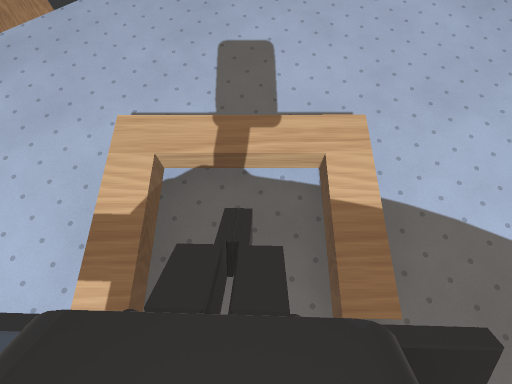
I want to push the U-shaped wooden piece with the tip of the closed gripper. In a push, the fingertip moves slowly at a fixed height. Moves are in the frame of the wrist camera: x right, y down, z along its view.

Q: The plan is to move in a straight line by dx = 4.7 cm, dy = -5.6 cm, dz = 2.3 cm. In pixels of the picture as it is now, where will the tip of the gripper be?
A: (330, 114)

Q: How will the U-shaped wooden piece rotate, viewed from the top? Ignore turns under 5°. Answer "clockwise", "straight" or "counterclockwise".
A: counterclockwise

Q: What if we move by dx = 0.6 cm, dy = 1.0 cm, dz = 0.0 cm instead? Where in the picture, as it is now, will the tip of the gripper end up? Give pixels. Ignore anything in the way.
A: (252, 245)

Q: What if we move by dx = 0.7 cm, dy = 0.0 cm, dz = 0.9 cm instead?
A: (255, 221)

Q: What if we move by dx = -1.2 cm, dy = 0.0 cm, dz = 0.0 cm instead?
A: (212, 223)
